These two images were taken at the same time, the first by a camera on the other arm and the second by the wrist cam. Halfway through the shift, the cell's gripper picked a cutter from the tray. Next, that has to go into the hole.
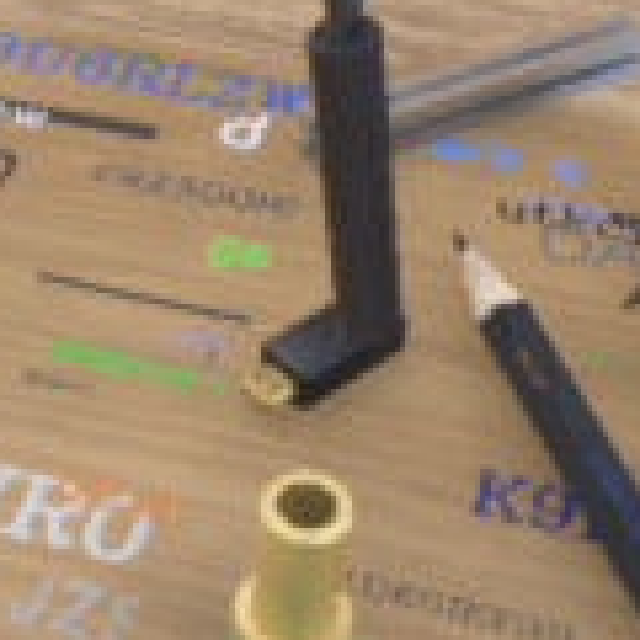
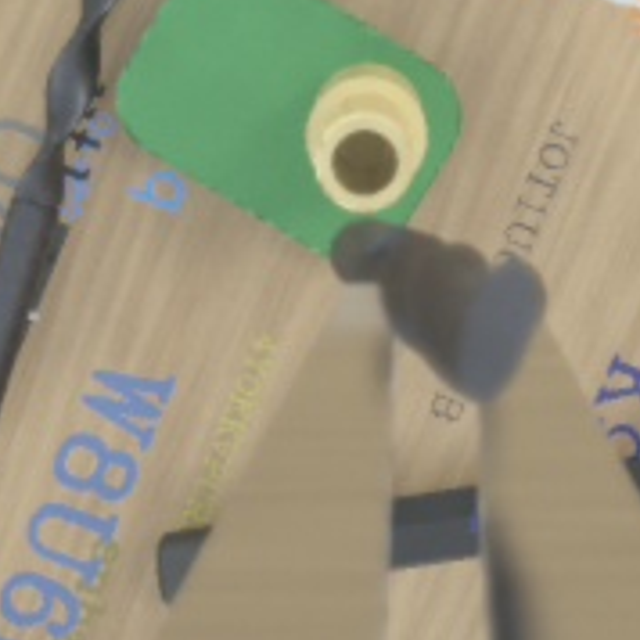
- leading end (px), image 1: (370, 330)
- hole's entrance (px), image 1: (307, 505)
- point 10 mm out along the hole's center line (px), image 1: (314, 451)
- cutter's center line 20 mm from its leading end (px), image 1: (357, 179)
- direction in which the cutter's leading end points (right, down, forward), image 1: [0.20, 0.71, 0.68]
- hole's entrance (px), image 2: (364, 162)
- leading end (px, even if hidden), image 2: (365, 253)
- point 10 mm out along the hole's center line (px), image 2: (363, 176)
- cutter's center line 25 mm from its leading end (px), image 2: (388, 267)
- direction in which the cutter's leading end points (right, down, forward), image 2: [-0.12, 0.10, 0.99]
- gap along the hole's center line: 29.0 mm
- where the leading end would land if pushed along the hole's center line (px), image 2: (367, 200)
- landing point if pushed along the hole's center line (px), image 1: (343, 501)
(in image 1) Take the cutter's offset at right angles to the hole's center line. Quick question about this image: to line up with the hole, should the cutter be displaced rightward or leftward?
It should be displaced leftward.
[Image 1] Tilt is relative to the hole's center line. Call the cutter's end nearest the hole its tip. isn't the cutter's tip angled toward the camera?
yes
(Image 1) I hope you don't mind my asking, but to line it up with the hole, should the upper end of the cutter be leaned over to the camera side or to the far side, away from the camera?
Camera side
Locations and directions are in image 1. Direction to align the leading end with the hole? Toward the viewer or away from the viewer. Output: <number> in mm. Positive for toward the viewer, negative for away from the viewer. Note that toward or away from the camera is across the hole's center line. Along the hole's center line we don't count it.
1.6
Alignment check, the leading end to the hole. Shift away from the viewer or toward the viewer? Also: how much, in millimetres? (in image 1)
toward, 1.6 mm
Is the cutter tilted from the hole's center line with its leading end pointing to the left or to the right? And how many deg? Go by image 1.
right, 11°
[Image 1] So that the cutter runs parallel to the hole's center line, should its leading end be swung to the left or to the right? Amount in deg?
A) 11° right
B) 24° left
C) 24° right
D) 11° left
D
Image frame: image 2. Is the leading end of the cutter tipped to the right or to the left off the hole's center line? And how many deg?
left, 5°
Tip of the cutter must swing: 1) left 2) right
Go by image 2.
2
